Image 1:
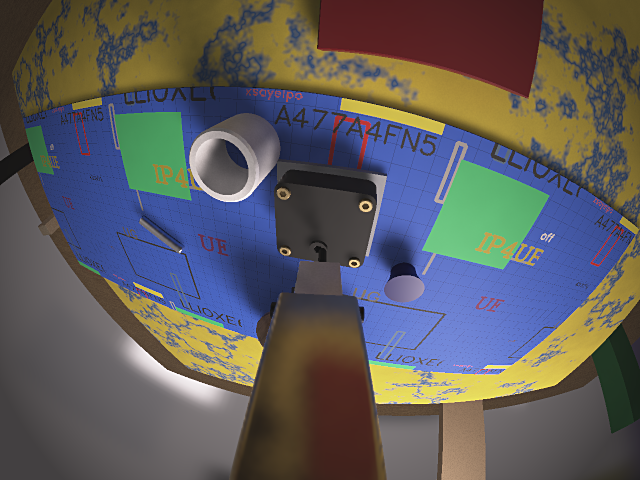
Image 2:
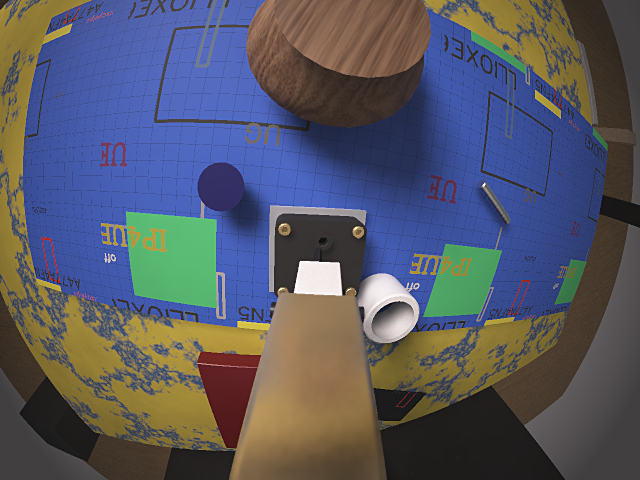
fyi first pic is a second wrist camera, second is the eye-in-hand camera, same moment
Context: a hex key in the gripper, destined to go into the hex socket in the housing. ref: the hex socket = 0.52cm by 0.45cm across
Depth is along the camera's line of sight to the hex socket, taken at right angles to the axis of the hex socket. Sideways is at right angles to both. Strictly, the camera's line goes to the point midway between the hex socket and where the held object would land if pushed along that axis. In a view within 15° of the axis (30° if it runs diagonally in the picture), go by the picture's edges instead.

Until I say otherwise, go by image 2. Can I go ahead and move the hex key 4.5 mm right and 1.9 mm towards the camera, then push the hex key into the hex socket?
Not yet. Swing the hex key's tail end 12 degrees right and 7 degrees towards the camera, pivoting on its tip. Twist it 2 degrees clockwise, as seen from its tail end. Then make that move, and push it straight in.
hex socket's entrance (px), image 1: (318, 249)
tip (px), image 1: (322, 250)
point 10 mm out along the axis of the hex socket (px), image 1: (314, 261)
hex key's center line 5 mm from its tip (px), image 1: (322, 255)
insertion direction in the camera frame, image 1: [0.18, -0.62, 0.77]
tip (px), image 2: (318, 250)
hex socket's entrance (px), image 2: (323, 241)
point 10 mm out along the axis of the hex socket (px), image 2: (326, 247)
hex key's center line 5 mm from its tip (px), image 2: (318, 255)
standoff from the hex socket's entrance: 4.5 mm
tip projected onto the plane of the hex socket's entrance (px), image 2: (317, 248)
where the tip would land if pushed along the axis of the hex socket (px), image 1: (324, 245)
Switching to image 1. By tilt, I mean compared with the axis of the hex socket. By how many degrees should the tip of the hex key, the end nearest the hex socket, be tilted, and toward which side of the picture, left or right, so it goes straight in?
6° to the right
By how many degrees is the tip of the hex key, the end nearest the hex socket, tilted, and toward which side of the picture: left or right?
6° to the left
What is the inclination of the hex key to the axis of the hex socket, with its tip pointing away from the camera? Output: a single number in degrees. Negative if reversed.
13
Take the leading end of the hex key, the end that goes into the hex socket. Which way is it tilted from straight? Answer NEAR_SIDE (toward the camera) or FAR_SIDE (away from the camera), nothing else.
FAR_SIDE
